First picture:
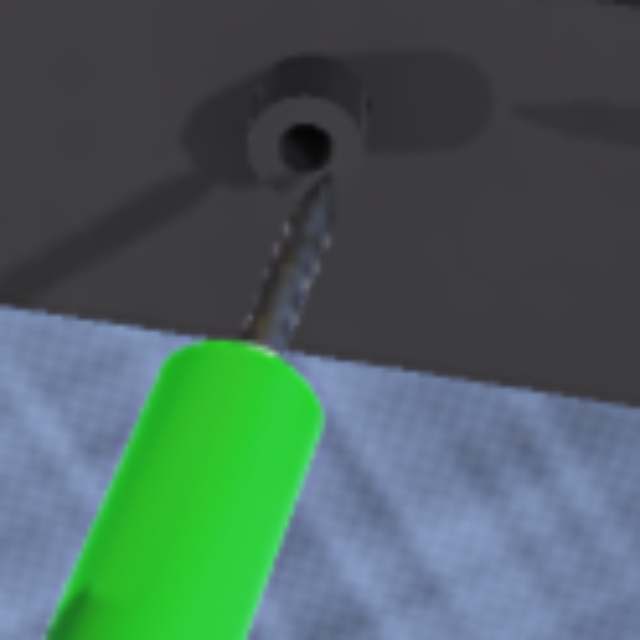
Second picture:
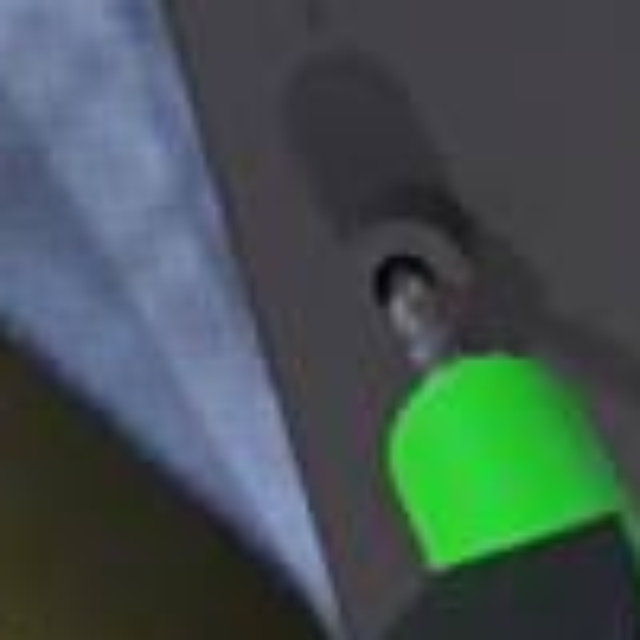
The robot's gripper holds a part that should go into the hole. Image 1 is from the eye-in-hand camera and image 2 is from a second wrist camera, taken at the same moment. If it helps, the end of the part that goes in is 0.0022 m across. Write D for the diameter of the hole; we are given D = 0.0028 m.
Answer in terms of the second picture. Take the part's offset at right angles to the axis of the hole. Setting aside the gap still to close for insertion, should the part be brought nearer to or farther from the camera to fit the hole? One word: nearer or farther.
farther
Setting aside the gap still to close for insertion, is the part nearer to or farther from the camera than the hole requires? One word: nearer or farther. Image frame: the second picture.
nearer
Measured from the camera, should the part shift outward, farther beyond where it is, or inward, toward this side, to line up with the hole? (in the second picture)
Outward
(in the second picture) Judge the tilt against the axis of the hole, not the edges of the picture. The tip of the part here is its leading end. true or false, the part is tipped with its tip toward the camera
true
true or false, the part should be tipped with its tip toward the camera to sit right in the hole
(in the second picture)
false
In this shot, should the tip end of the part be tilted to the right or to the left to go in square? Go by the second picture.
It should be tilted to the right.
